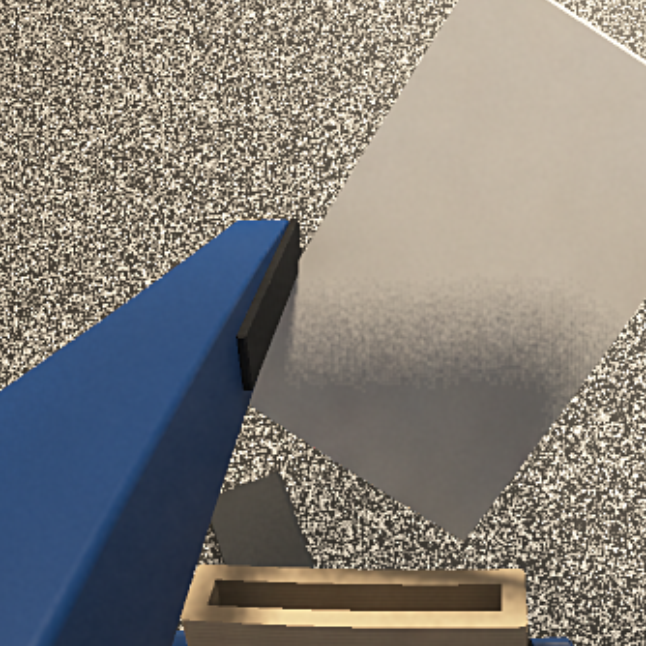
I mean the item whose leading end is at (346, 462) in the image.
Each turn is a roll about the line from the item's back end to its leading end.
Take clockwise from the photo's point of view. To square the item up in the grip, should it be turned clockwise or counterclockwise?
counterclockwise
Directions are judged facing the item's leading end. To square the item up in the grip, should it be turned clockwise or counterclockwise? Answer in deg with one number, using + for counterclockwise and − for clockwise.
-9.1
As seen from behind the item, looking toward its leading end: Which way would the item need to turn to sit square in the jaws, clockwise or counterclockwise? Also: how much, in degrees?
counterclockwise, 9.1 degrees
